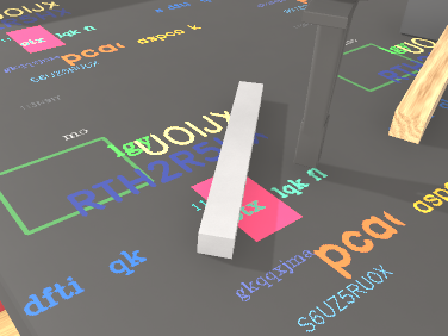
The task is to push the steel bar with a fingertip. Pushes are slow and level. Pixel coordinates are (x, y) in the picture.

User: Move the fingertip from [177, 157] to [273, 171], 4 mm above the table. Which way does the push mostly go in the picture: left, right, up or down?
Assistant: right

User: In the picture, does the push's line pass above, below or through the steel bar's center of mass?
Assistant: Below it

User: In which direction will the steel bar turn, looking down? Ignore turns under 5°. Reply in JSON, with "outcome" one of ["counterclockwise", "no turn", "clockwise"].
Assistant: {"outcome": "counterclockwise"}
